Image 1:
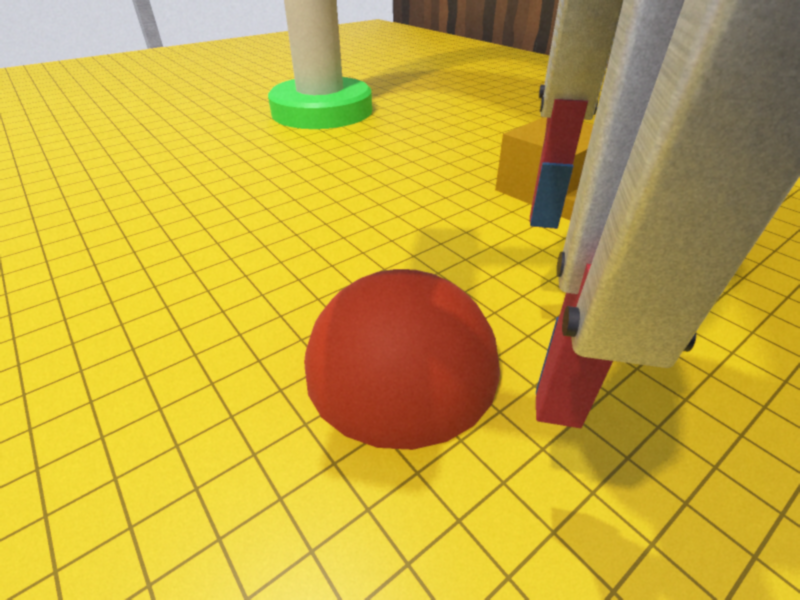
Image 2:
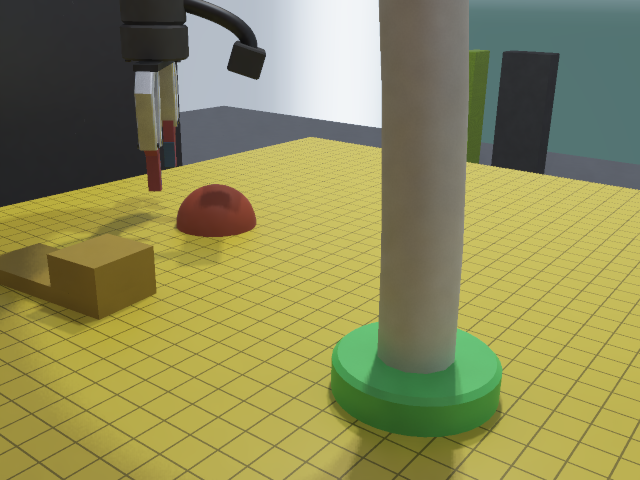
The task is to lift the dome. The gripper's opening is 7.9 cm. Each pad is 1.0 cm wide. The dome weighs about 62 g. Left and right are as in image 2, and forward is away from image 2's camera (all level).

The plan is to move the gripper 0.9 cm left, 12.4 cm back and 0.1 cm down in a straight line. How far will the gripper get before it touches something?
All the way
